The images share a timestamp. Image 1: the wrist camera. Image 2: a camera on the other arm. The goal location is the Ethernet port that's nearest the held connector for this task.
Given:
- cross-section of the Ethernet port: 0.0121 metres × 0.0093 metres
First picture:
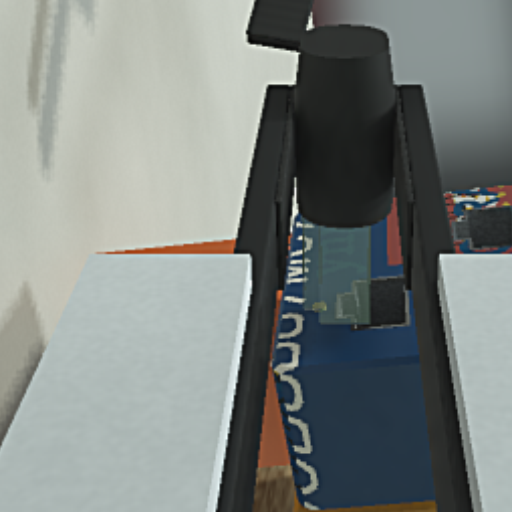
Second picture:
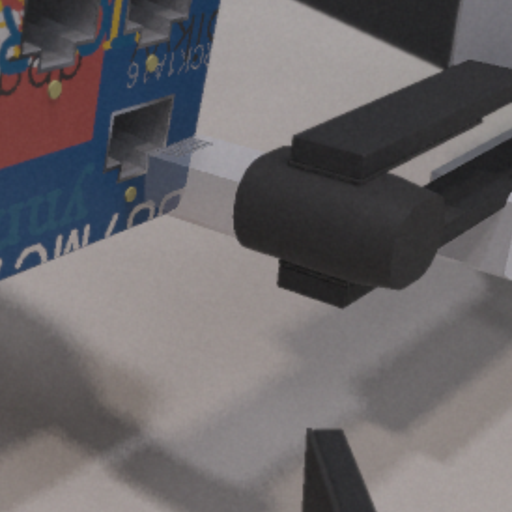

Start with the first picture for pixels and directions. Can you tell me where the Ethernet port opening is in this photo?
(380, 302)

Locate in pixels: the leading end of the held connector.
(344, 301)

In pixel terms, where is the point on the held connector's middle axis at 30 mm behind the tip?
(344, 95)

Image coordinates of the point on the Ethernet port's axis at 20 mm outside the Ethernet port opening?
(362, 174)

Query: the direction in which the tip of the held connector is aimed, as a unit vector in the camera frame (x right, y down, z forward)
[0.00, 0.91, 0.41]

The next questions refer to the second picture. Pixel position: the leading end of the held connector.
(170, 167)

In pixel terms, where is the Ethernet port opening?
(139, 133)

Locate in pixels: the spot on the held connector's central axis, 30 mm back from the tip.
(366, 227)

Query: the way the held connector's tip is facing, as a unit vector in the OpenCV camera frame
[-0.79, -0.37, 0.49]

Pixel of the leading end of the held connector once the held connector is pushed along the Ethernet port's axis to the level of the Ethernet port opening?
(152, 159)

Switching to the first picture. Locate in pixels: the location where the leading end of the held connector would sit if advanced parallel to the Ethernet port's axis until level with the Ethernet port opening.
(347, 320)

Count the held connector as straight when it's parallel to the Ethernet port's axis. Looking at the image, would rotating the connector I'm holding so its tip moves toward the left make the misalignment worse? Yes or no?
Yes

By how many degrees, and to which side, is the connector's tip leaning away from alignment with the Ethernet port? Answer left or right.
7 degrees, left

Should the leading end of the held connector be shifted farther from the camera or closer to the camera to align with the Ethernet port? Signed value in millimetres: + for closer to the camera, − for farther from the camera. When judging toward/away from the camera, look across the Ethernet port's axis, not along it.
-4

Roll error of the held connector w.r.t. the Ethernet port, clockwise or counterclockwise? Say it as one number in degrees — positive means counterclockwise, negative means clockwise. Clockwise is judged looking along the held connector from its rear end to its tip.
2

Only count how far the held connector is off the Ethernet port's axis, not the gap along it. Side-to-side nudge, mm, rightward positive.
5 mm

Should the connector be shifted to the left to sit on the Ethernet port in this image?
No
